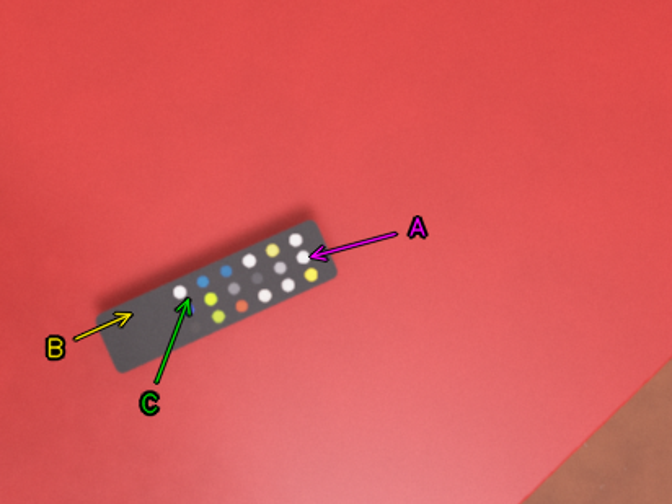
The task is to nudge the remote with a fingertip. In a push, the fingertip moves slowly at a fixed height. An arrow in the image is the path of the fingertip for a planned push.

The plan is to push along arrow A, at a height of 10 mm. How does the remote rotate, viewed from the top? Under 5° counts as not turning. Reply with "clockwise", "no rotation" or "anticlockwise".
no rotation
